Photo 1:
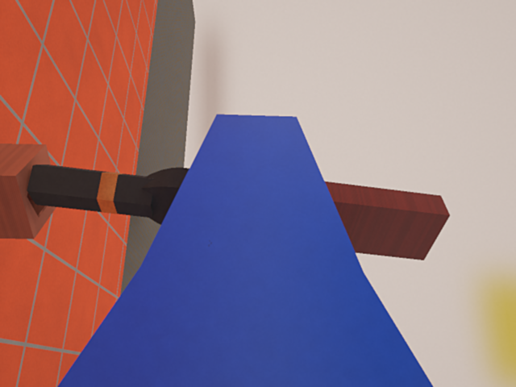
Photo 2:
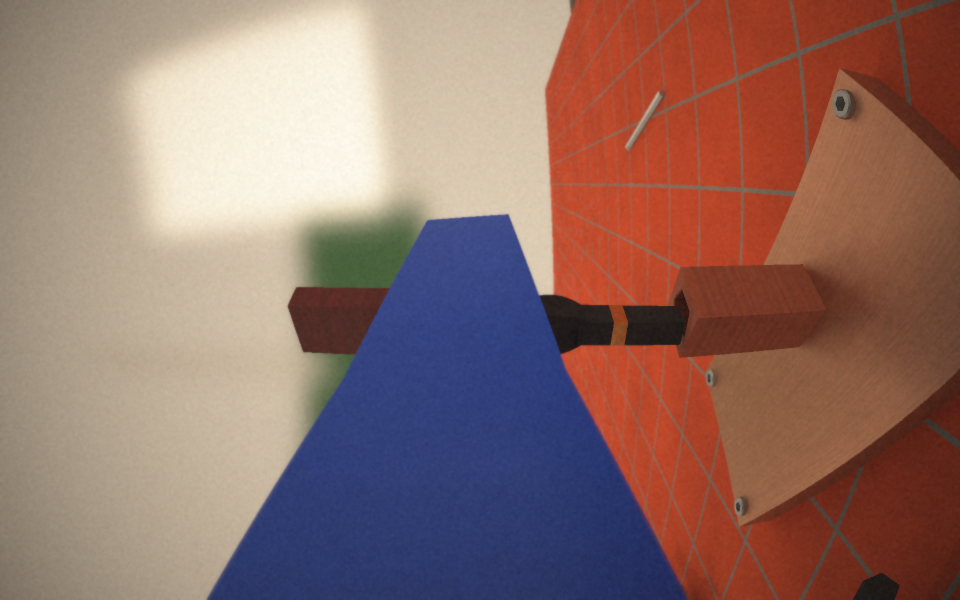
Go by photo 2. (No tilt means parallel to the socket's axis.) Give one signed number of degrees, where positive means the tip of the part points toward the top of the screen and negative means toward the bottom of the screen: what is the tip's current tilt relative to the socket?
-3
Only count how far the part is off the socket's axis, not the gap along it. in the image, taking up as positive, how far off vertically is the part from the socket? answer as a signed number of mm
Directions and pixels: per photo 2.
-2.7 mm
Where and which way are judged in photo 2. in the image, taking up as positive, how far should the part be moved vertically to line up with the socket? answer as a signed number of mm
+2.7 mm
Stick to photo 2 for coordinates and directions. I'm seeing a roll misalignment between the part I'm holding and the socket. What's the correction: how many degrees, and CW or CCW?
10° CW
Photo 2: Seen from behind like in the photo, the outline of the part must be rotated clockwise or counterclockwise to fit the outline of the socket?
clockwise
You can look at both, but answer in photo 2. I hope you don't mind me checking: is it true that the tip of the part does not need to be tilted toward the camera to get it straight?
No
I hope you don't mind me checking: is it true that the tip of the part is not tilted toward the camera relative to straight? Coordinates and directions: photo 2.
Yes
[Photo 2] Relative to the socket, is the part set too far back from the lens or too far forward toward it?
Too far back from the lens, 1.3 mm.
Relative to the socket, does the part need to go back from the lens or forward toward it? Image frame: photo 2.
Forward toward the lens, 1.3 mm.
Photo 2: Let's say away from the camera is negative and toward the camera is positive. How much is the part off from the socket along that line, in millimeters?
-1.3 mm
